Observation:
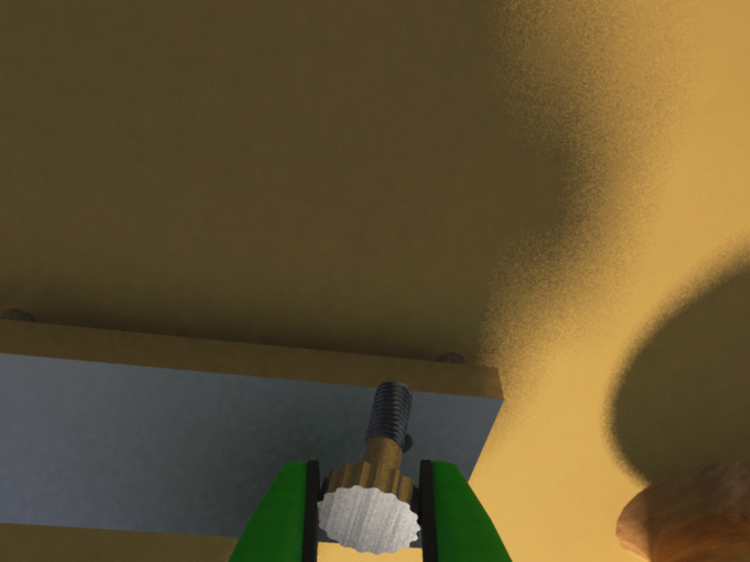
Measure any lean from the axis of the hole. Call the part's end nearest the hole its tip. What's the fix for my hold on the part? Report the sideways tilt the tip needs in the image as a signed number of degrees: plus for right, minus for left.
-12°
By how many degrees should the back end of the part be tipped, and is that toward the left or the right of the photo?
12°, toward the right.
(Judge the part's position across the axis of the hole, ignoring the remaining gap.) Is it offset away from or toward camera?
Toward
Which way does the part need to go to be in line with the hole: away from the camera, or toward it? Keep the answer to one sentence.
It needs to go away from the camera.
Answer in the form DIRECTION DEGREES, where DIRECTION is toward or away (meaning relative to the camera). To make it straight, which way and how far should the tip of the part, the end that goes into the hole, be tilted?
toward 5
